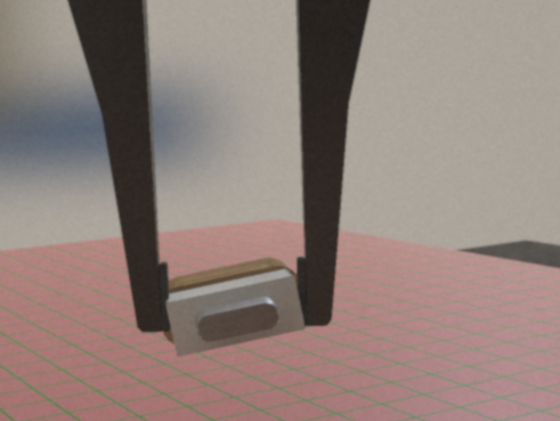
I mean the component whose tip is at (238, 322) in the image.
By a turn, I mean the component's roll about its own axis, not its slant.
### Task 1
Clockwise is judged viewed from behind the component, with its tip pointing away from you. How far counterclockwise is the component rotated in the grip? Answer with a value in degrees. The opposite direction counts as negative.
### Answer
-10

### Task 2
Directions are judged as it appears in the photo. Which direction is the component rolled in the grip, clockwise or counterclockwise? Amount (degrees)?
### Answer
counterclockwise, 10°
